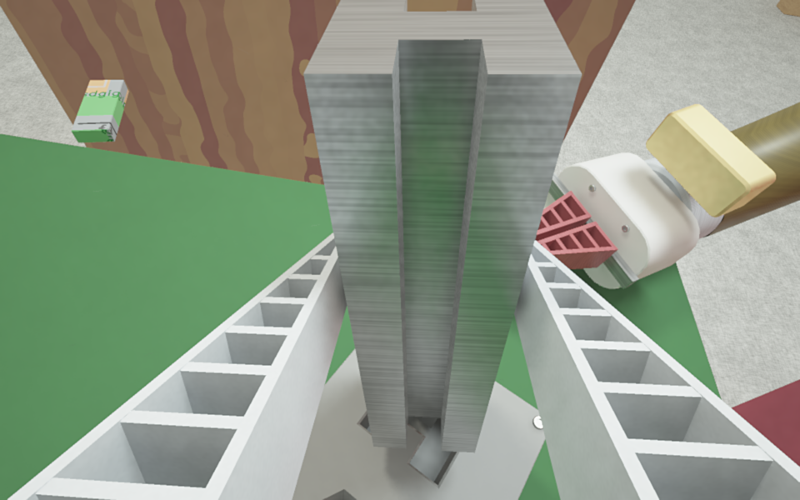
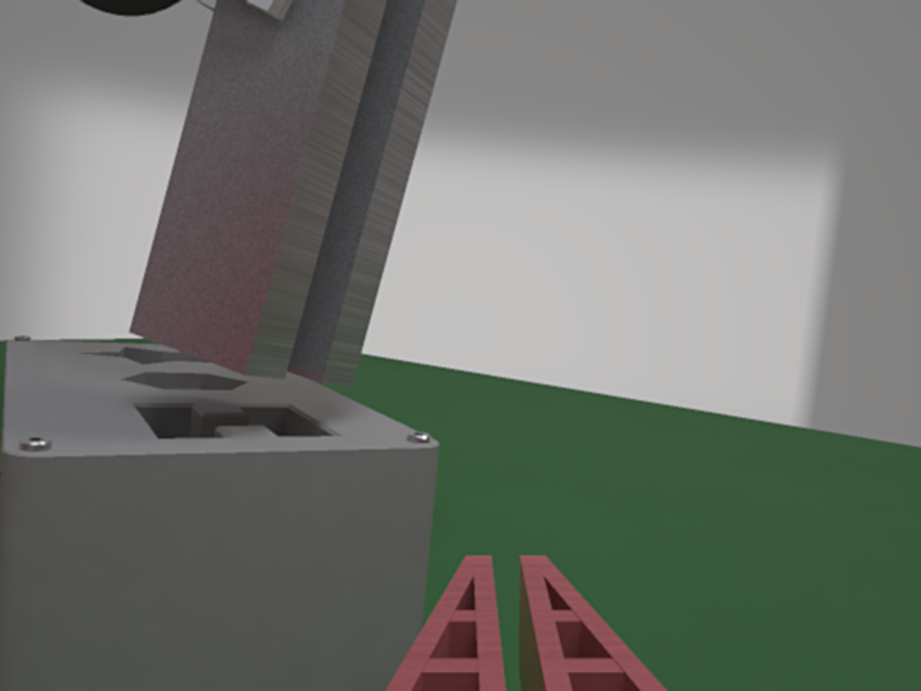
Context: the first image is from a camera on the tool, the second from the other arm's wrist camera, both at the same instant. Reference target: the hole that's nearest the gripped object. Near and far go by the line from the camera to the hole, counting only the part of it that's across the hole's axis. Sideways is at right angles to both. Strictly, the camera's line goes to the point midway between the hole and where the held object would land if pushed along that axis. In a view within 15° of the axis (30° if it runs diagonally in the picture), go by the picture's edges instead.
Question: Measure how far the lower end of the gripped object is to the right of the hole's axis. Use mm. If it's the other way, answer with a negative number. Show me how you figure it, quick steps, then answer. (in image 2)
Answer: Leading end at [244, 360], hole at [233, 418]
Gap along the axis ≈ 14.8 mm
Pushed straight in, it lands at [240, 418]
Its miss has a component of 7.1 px to the right
Scale that way ≈ 4.11 px/mm
Offset = 7.1 / 4.11 = 1.7 mm
So: 1.7
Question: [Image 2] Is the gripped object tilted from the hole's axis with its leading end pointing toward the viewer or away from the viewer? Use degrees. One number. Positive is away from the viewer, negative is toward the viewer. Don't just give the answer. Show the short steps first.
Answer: If it were straight, the gripped object would be seen about 83° from end-on
It's seen about 84° from end-on
Its tail end leans 84 - 83 = 1° away from the viewer, so its leading end points toward the viewer
So: -1
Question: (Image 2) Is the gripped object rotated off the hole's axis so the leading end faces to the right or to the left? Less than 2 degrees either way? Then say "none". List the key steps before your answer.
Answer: Leading end at [244, 360]
50 mm back along its center line: [296, 167]
If it were straight, that would be at [259, 159]
The difference has a component of 37.8 px to the right
At about 4.16 px/mm, that's 37.8 / 4.16 = 9.1 mm
Its tail end leans asin(9.1 / 50) = 10° that way, so its leading end points to the left
So: Left
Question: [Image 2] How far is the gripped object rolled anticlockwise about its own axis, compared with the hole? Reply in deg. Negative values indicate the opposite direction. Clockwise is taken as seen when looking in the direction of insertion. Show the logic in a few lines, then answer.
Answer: Across its leading end, its midline runs from [191, 341] to [303, 381]
Matched to the hole, that would run from [226, 348] to [266, 375]
So it's rolled about 31° anticlockwise
So: 31
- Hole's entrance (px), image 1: [423, 413]
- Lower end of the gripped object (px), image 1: [425, 401]
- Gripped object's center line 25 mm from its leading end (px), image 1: [426, 372]
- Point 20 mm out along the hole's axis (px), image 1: [430, 399]
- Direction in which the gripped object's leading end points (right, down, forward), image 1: [0.03, 0.69, 0.72]
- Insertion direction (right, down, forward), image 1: [-0.10, 0.59, 0.80]
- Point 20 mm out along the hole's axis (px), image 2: [239, 339]
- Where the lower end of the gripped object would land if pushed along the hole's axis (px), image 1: [420, 411]
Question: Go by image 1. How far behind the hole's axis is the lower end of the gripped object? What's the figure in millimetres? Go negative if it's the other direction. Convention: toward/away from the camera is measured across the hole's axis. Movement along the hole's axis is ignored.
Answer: 0.0
